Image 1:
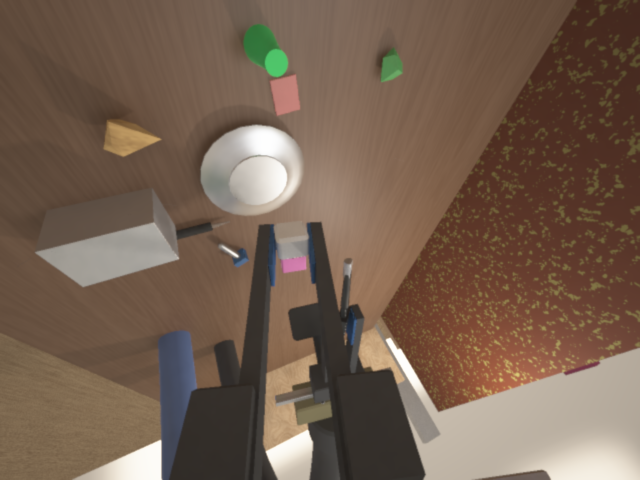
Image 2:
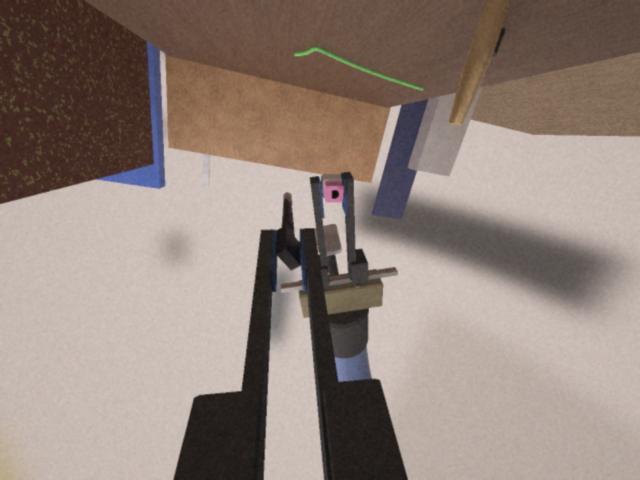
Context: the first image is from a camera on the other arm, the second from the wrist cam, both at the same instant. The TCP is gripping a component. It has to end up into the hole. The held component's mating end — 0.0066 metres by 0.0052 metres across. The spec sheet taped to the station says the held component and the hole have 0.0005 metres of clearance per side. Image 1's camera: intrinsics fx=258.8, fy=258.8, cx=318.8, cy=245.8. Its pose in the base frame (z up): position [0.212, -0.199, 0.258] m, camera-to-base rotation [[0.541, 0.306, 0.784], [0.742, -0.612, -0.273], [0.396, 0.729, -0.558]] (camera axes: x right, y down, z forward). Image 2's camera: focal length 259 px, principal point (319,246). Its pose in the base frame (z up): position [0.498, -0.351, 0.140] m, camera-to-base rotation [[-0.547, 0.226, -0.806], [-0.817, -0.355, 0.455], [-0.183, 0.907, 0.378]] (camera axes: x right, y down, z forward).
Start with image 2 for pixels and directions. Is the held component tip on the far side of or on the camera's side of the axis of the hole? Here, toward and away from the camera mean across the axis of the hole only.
Camera's side
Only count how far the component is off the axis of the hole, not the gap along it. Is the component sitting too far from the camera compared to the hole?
No
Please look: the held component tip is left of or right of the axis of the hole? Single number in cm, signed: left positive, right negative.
3.45
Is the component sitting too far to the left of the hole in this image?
Yes
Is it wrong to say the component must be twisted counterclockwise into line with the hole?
Yes
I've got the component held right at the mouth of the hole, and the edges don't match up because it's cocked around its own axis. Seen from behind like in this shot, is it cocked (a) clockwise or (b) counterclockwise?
b
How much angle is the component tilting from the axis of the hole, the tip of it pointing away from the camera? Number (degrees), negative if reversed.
-4.1
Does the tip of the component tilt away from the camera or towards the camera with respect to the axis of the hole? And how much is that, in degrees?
4.1° towards
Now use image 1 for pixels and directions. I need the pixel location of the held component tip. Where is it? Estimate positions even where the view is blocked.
(349,261)
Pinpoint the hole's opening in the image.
(292,263)
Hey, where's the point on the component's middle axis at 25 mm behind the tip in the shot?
(346,289)
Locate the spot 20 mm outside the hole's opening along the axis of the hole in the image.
(294,286)
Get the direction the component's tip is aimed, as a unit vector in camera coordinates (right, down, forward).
[0.01, -0.80, -0.59]
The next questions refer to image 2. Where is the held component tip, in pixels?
(287,196)
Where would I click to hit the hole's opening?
(334,194)
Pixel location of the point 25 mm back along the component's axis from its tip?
(287,214)
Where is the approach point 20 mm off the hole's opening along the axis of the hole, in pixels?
(338,205)
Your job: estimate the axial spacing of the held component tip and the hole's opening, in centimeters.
0.85
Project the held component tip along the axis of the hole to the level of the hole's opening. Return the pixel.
(287,191)
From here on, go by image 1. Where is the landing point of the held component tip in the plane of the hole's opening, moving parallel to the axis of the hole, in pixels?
(350,250)
